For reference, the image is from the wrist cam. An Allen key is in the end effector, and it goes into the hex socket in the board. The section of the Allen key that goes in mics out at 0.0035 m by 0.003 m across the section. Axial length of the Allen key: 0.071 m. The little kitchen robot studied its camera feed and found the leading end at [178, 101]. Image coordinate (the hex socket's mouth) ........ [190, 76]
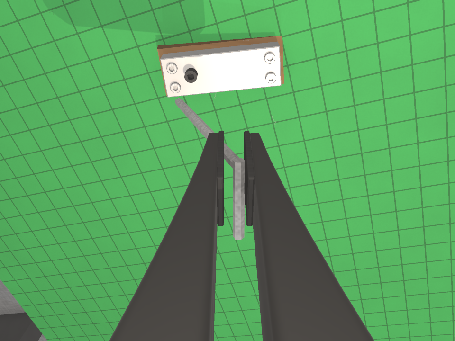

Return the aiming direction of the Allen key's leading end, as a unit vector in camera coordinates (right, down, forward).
[-0.35, -0.41, 0.84]
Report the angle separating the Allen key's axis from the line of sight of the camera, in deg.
20
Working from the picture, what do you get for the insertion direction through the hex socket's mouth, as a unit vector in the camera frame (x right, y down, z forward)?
[0.00, -0.50, 0.86]
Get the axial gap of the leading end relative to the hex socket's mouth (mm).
40.0
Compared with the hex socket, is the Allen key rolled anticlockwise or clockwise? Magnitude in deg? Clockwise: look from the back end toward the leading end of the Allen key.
Hard to tell from this view: somewhere between 24 deg clockwise and 12 deg anticlockwise. I'd look again from closer, or from another side.
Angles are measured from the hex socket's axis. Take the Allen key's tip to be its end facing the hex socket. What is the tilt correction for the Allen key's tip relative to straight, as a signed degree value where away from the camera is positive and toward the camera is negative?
-11°
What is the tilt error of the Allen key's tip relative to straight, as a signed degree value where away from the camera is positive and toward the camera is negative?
+11°
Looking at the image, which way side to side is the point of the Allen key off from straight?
Left
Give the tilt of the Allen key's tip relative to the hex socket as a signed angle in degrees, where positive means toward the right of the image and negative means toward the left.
-18°
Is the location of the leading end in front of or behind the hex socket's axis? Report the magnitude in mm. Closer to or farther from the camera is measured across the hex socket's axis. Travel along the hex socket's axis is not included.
0.8 mm in front
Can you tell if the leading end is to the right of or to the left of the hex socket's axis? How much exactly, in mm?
2.1 mm left
